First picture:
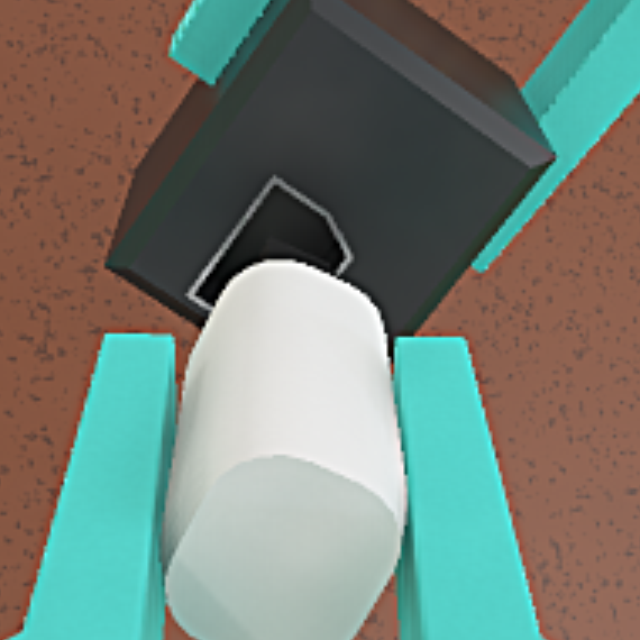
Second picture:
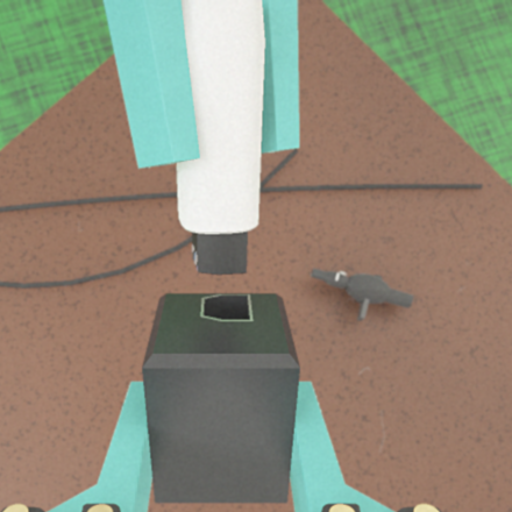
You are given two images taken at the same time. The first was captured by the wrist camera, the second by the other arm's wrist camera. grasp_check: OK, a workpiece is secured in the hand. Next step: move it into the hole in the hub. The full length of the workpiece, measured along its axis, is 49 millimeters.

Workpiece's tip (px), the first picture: [285, 320]
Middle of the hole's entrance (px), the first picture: [275, 267]
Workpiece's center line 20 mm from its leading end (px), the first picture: [284, 401]
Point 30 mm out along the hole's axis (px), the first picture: [272, 379]
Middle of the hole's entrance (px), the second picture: [226, 307]
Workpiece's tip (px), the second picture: [217, 264]
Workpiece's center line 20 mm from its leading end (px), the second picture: [217, 172]
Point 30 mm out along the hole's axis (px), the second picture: [227, 175]
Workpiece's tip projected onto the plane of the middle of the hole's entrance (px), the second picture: [218, 305]
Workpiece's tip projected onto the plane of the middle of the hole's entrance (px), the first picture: [285, 285]

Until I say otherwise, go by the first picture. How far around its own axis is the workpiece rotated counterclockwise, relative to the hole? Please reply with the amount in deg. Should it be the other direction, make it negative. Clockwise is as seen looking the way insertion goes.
9

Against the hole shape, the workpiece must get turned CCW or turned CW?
CW

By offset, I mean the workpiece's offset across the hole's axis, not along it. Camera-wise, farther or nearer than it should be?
Farther

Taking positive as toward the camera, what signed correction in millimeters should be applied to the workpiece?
+2.1 mm

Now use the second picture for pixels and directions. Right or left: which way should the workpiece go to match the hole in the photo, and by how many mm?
Right, 2.1 mm
